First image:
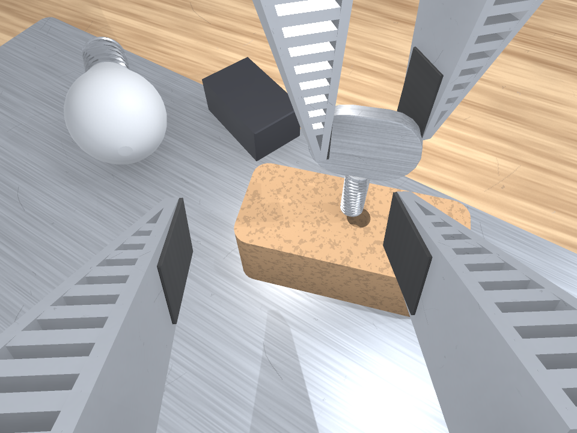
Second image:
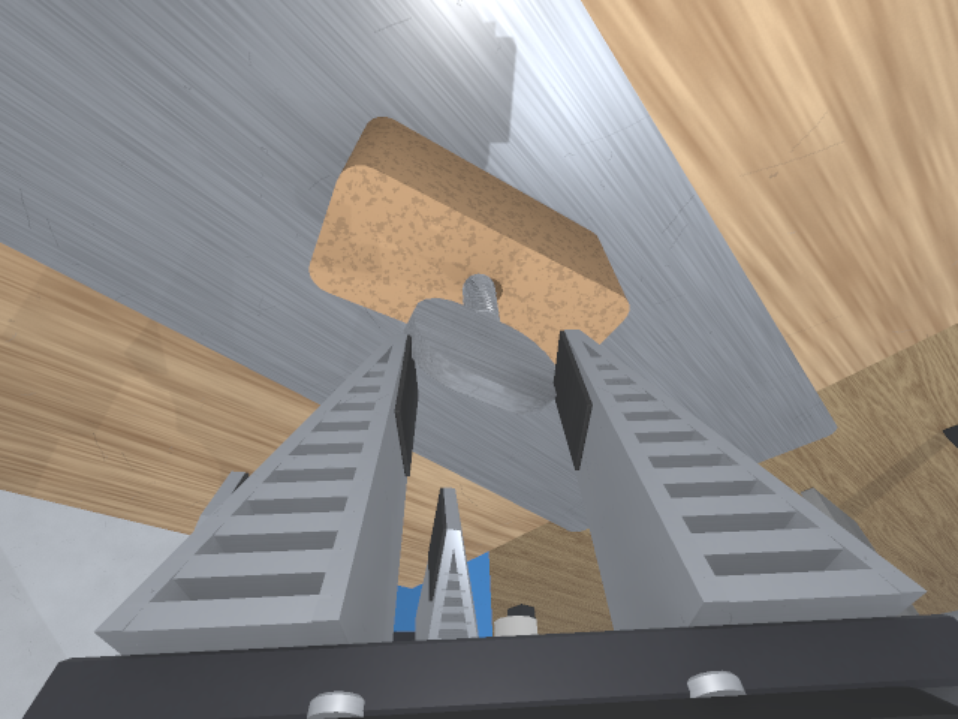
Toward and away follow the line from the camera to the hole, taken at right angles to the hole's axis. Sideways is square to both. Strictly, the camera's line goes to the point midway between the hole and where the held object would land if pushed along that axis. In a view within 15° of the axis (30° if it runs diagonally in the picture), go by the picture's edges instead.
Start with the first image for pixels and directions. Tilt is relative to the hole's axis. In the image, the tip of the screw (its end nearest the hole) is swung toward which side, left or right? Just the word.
right

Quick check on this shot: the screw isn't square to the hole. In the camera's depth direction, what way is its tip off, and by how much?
Toward the camera, 7°

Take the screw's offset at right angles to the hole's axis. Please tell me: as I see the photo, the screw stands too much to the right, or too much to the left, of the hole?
Too much to the left

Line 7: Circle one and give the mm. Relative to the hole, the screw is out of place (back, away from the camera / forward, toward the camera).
Back, away from the camera, 1.3 mm

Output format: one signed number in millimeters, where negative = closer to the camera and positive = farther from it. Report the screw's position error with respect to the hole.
1.3

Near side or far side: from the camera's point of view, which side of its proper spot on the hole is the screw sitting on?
Far side
